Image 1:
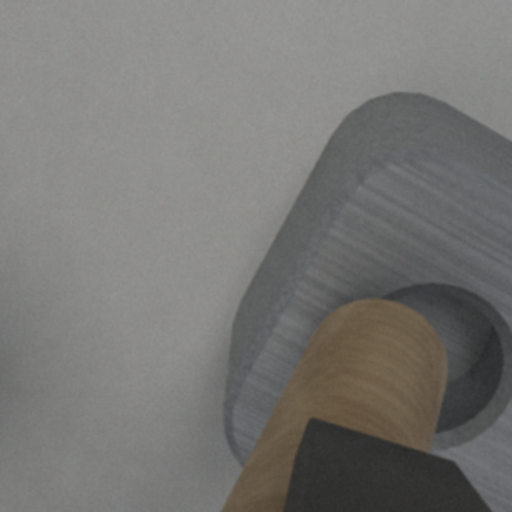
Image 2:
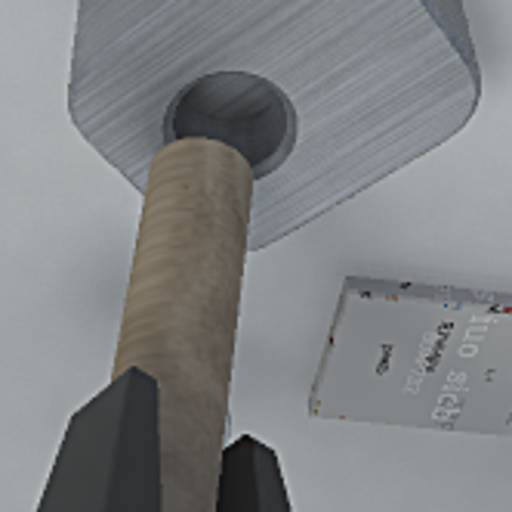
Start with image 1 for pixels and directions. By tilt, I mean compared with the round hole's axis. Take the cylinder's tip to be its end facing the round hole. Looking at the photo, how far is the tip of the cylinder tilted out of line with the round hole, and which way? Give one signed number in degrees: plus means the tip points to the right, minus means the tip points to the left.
9°
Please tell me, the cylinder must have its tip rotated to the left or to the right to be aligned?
To the left.
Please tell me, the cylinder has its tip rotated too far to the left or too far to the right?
Too far to the right.
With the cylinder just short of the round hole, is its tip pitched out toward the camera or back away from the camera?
Back away from the camera
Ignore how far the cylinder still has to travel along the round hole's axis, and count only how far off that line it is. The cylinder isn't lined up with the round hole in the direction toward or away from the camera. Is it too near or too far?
Too near
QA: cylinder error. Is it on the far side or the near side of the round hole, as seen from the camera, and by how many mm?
Near side, 2.9 mm
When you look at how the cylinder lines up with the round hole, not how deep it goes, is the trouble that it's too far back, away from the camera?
No
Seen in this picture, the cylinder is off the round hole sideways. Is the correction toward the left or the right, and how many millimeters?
Toward the right, 5.4 mm
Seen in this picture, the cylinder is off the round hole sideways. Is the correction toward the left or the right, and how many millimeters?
Toward the right, 5.4 mm
